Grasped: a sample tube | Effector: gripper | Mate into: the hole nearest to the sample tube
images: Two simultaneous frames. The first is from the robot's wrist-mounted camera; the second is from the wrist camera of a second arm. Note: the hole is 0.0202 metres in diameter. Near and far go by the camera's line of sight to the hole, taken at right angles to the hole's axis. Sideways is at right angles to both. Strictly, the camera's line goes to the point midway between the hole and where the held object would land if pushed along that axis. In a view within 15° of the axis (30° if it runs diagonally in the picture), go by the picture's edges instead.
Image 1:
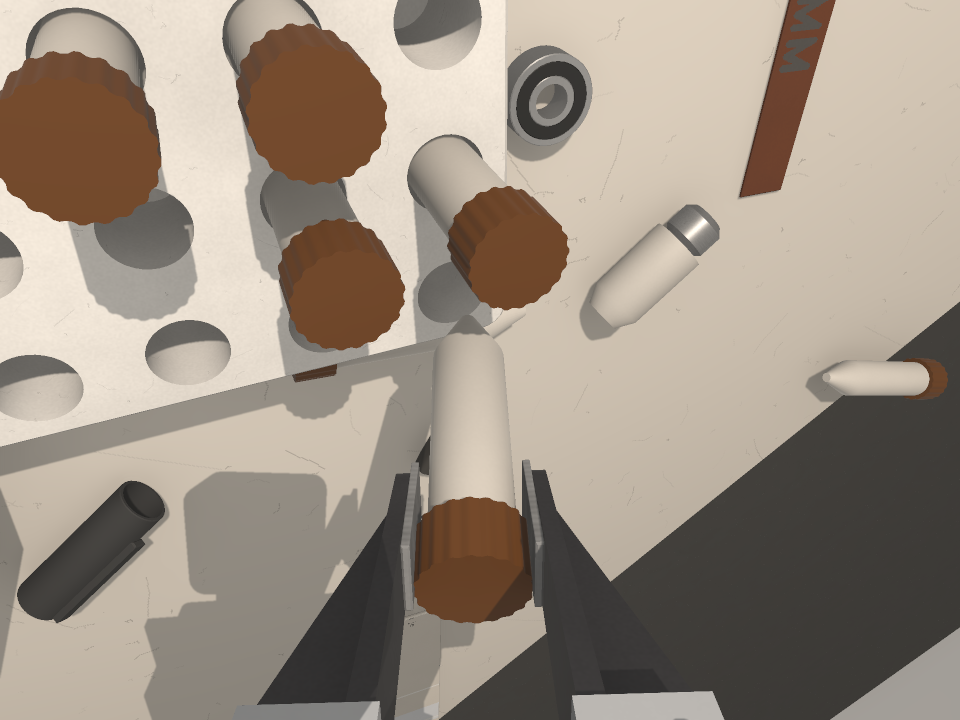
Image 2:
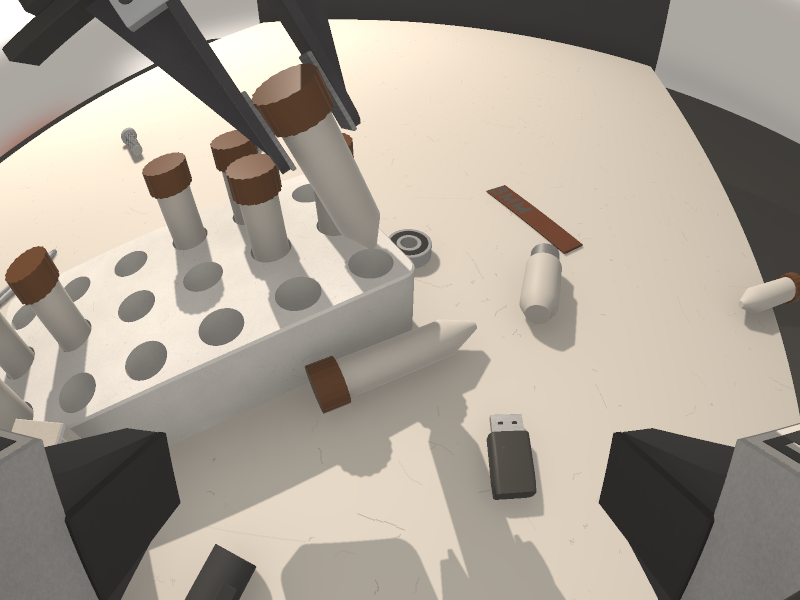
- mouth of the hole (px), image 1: (452, 292)
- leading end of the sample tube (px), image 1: (467, 321)
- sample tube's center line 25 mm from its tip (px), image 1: (469, 383)
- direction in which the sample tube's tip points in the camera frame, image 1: [-0.03, -0.64, 0.76]
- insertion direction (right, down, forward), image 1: [-0.36, -0.59, 0.73]
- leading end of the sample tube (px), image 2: (371, 244)
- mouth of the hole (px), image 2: (370, 263)
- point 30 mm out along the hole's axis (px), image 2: (367, 207)
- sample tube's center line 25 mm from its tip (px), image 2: (350, 205)
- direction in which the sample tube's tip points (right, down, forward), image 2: [0.29, 0.50, 0.82]
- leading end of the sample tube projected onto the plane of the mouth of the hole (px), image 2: (373, 265)
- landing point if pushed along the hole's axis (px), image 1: (452, 298)
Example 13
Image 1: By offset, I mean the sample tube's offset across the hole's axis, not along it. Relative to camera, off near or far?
Far
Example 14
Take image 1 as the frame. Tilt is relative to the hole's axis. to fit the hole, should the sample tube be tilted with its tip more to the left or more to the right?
left
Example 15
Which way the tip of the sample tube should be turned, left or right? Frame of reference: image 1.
It should be turned to the left.
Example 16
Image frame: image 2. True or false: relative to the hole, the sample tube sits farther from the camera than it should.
False
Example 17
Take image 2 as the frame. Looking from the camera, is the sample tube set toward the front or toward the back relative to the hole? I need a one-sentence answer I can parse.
It is set toward the front.
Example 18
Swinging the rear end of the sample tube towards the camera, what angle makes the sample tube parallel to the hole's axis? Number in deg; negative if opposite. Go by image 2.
-10
